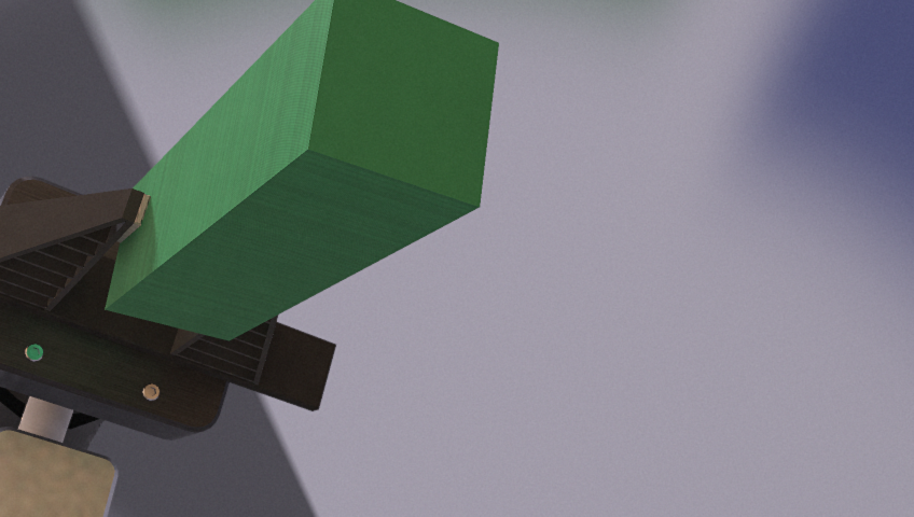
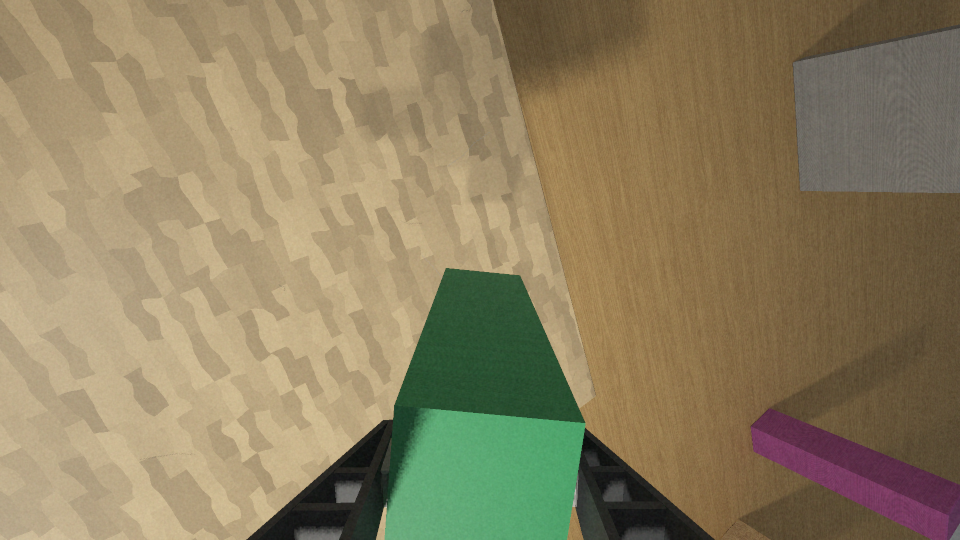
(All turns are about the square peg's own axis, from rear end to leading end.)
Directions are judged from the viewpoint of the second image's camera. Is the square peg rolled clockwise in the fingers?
Yes

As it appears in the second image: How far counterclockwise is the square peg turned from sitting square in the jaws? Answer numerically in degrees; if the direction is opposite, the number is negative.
-6.0

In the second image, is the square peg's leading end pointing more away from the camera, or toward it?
Away

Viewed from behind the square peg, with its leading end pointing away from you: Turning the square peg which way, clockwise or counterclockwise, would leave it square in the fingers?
Counterclockwise
